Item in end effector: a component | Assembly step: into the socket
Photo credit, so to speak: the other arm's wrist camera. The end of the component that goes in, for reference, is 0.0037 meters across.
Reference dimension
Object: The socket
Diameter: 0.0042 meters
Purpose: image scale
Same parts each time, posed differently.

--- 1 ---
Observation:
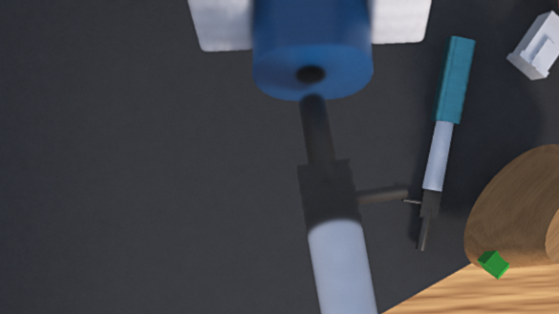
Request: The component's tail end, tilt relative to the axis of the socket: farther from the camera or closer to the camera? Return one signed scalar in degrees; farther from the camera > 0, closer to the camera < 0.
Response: -6

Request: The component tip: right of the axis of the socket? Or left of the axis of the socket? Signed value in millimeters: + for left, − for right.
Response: 0

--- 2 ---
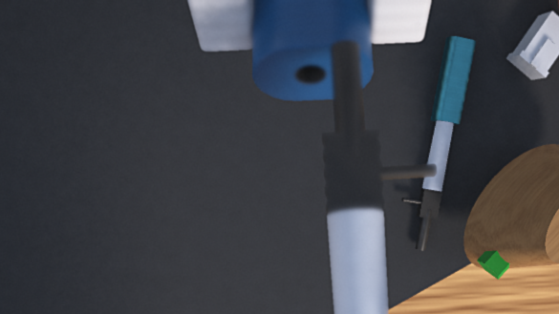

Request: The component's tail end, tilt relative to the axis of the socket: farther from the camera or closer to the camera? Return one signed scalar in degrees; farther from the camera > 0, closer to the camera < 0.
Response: 15

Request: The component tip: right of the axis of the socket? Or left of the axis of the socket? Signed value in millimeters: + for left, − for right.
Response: -5

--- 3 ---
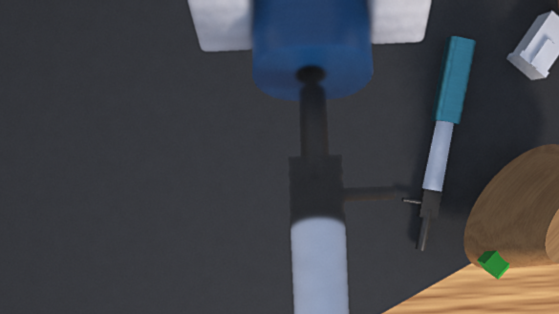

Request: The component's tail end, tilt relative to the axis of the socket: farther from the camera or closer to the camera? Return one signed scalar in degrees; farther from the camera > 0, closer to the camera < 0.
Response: -2

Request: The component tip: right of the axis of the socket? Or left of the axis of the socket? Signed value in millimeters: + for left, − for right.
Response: 0

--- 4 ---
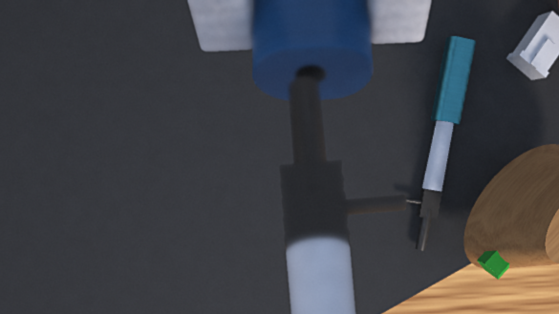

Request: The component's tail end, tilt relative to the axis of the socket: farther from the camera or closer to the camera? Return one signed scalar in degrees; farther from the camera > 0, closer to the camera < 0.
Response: 0

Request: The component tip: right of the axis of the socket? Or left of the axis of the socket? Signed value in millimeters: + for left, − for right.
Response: 1

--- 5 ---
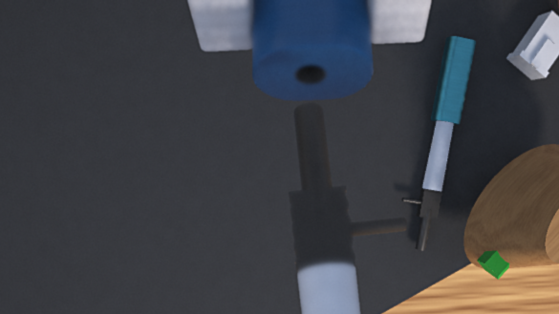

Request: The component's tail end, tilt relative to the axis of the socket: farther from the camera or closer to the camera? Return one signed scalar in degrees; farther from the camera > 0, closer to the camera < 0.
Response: 5

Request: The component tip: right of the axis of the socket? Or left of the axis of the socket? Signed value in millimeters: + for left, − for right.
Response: 0

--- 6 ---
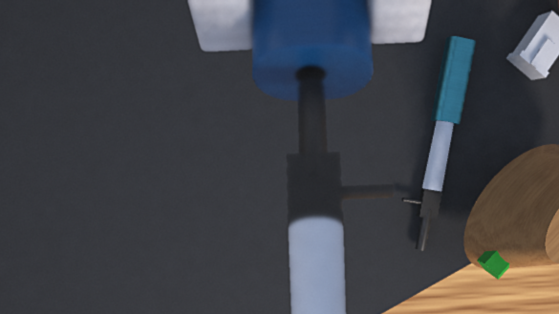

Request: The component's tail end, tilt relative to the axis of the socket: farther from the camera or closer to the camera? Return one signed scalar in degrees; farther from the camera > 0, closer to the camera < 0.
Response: 0

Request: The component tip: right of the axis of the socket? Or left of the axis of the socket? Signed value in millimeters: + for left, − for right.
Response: 0
